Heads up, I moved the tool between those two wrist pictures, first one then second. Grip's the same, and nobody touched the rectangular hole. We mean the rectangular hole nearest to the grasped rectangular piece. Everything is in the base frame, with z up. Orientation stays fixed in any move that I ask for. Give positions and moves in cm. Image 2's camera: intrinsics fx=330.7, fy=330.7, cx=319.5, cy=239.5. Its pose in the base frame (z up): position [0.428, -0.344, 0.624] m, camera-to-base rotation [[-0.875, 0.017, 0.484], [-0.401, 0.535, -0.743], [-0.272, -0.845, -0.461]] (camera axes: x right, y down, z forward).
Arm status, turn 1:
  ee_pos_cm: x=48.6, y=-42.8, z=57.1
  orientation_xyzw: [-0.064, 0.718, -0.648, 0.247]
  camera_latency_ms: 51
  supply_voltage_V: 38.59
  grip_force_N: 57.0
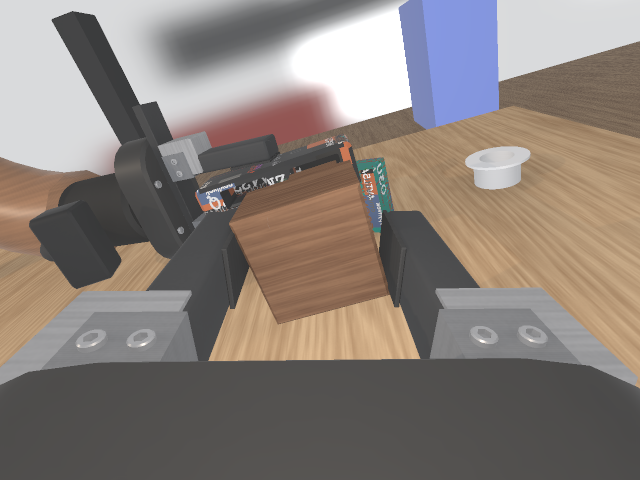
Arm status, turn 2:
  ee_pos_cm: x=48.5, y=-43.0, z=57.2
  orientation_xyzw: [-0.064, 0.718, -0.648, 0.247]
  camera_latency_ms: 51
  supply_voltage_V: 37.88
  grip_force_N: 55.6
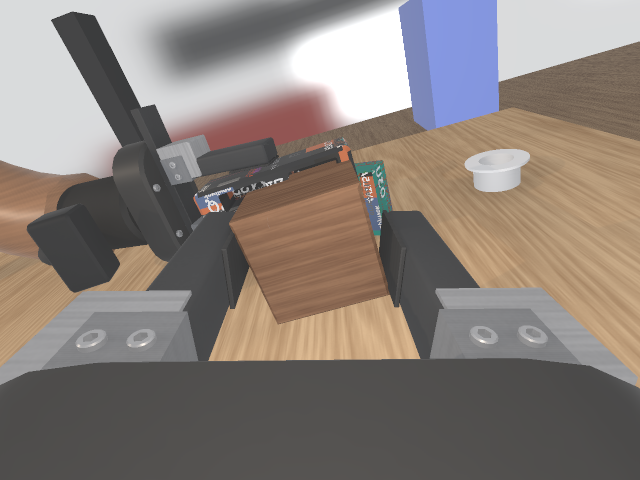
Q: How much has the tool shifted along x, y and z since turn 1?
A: x=-0.1, y=-0.2, z=0.1
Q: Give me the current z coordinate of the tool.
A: 57.2
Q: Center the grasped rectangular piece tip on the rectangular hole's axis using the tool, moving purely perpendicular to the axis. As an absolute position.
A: x=48.5, y=-43.0, z=57.2
